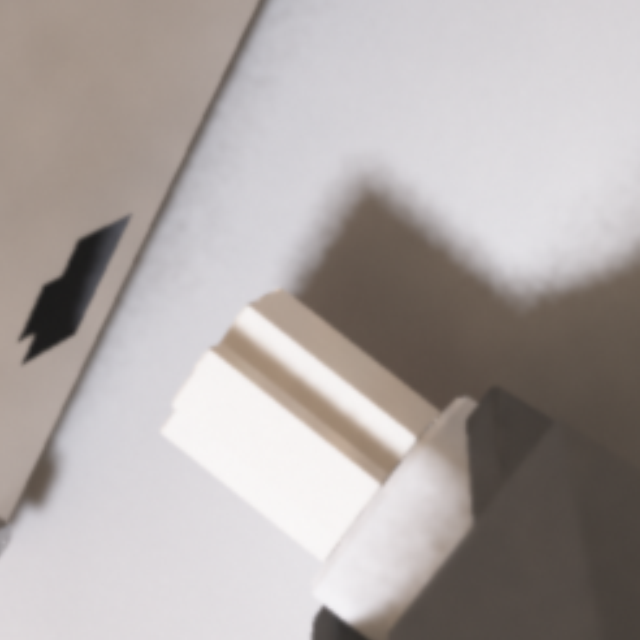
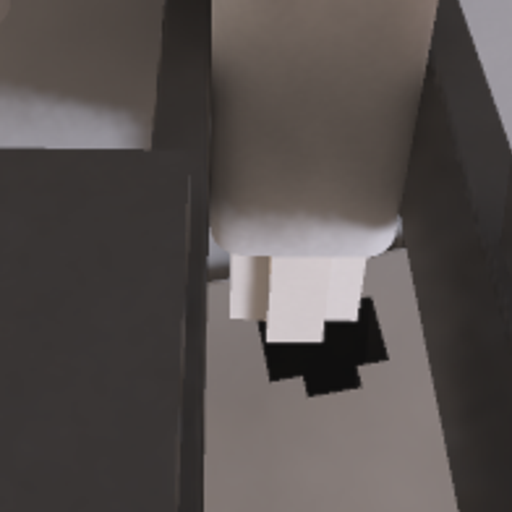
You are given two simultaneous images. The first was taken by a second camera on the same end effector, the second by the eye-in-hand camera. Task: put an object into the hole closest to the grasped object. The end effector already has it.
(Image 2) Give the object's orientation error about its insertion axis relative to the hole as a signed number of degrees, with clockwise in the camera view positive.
10°
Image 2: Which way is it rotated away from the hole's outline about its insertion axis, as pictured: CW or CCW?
CW
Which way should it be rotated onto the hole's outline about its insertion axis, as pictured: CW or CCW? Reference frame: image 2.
CCW
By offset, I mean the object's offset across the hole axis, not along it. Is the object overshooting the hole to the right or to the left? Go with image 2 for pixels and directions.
left
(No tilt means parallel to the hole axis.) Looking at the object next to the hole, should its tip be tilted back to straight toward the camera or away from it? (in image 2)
Its tip should be tilted back away from the camera.
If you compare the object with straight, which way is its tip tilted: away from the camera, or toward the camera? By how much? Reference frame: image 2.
Toward the camera, 2 degrees
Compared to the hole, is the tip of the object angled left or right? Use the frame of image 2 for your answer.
Left.
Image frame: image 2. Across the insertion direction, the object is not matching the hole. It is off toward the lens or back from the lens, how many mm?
Toward the lens, 1.6 mm.
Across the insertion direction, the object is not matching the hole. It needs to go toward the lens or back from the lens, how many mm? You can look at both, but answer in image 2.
Back from the lens, 1.6 mm.
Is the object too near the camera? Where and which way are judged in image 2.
Yes
